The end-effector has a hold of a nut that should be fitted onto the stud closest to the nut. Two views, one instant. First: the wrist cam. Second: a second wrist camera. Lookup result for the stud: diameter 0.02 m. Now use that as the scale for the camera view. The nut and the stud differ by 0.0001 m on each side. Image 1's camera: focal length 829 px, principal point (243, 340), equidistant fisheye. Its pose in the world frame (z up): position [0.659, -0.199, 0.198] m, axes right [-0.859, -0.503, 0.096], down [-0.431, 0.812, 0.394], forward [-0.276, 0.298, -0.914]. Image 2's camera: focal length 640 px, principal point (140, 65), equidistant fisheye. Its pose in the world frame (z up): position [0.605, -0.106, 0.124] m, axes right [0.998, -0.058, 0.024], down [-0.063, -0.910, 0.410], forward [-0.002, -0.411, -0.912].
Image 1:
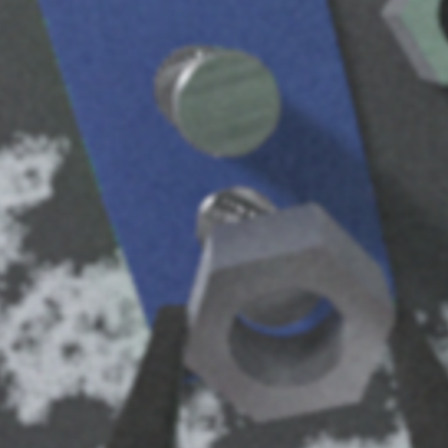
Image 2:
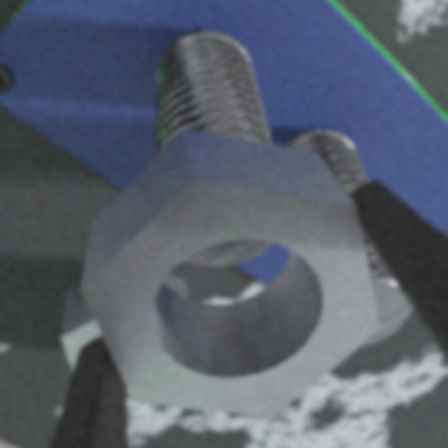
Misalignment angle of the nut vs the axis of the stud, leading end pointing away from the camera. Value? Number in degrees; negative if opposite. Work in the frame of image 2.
15

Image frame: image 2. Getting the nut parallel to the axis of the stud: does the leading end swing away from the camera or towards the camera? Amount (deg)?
towards, 15°

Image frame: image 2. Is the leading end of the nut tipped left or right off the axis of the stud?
left
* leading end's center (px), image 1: (283, 289)
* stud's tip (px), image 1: (277, 282)
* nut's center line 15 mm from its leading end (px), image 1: (287, 333)
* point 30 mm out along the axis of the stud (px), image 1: (319, 340)
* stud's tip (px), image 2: (220, 223)
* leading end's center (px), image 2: (222, 244)
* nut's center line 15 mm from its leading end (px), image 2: (236, 304)
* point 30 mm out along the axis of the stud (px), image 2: (236, 398)
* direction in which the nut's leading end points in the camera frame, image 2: [0.00, -0.22, 0.97]
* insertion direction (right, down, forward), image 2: [0.03, -0.47, 0.88]
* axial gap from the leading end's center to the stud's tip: 4.4 mm
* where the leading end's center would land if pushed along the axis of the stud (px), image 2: (220, 223)
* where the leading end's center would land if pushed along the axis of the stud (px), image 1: (278, 282)

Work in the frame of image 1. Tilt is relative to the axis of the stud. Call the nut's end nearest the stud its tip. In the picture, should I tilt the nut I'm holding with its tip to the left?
Yes
